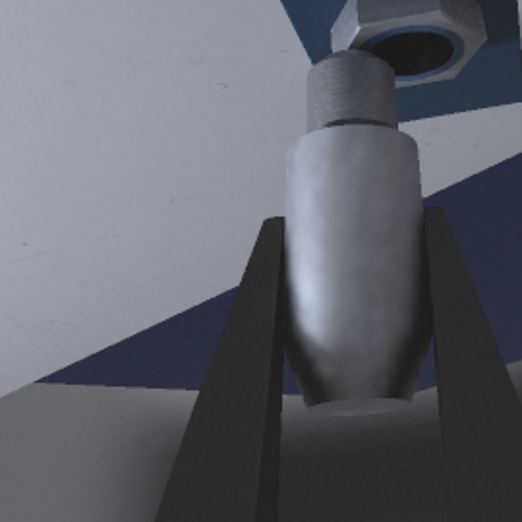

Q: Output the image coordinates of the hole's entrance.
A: (410, 54)

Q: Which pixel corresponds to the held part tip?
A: (350, 64)

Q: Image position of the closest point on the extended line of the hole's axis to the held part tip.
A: (411, 63)

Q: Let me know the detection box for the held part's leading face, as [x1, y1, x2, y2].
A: [320, 49, 380, 78]

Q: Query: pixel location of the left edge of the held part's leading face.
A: (320, 66)

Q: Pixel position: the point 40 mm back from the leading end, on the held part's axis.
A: (358, 361)

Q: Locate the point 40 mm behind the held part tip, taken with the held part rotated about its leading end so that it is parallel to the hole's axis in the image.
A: (373, 359)

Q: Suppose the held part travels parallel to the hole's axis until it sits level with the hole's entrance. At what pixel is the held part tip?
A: (349, 55)

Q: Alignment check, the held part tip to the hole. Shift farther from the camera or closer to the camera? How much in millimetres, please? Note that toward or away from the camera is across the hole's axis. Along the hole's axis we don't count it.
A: Farther, 2 mm

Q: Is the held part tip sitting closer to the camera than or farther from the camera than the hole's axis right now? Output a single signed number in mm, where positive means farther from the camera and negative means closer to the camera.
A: -2

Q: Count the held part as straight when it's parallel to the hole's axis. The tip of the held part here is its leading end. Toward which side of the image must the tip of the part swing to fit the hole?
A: Left

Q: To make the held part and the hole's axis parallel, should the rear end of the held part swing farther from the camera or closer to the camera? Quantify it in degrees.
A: Closer, 1 degree

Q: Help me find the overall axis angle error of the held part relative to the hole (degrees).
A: 3 degrees
